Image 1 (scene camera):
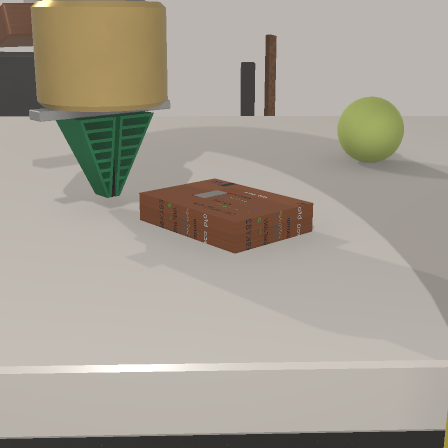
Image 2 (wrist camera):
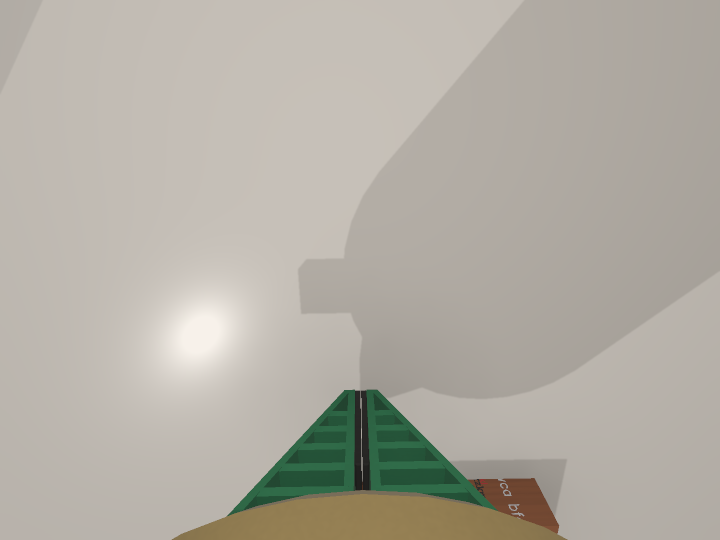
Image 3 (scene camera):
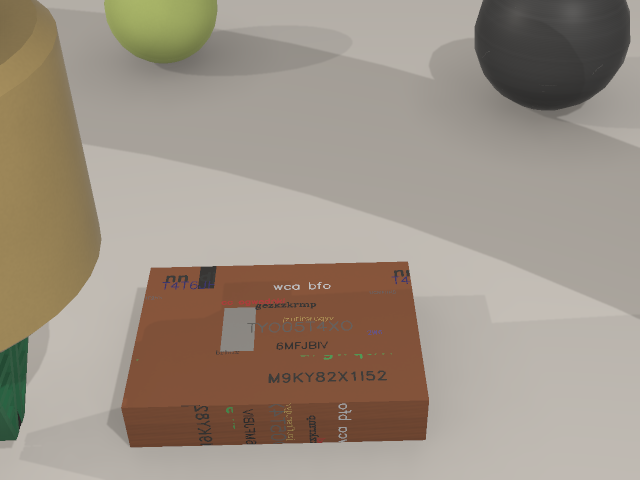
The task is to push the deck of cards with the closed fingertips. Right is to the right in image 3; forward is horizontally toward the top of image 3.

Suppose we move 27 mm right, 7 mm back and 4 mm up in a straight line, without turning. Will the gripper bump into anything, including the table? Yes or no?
No
